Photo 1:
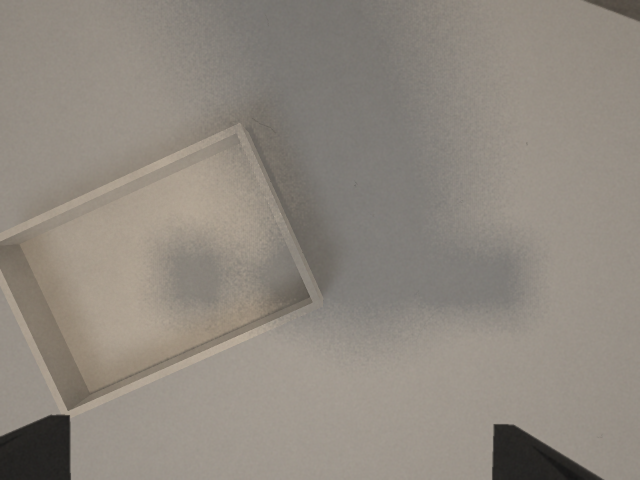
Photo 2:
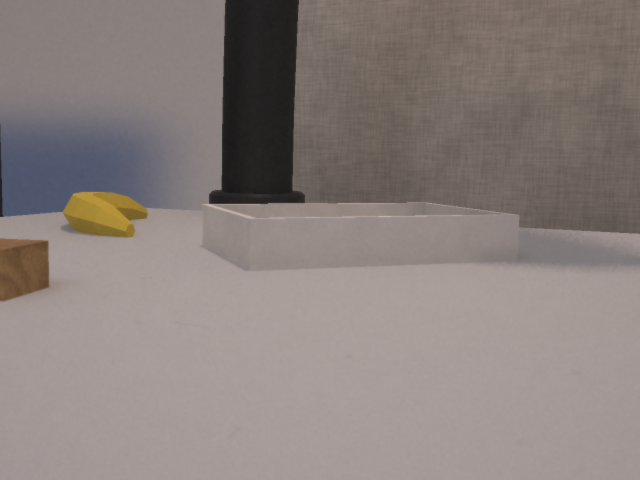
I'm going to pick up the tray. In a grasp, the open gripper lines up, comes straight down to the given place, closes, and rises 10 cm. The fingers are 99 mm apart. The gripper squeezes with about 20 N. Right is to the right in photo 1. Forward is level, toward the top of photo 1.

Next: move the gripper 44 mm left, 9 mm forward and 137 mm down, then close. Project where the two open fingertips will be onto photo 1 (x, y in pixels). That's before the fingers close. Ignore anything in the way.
(139, 301) and (317, 304)

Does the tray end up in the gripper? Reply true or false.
false

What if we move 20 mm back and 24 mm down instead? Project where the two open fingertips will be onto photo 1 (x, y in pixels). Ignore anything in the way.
(121, 471) and (459, 479)

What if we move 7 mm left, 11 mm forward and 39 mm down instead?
(119, 350) and (423, 356)

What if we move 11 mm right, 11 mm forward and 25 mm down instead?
(157, 368) and (498, 374)

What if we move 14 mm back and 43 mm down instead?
(146, 422) and (442, 429)

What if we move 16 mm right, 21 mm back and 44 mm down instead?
(194, 439) and (487, 446)
